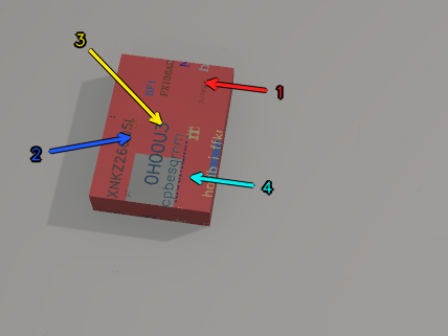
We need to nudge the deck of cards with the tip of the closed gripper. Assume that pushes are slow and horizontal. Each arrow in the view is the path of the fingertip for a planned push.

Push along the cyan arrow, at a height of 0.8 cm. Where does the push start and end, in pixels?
From [252, 185] to [192, 177]

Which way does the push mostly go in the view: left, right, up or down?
left

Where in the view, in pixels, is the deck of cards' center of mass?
[164, 138]

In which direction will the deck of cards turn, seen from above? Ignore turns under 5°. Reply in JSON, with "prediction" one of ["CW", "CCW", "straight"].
{"prediction": "CW"}
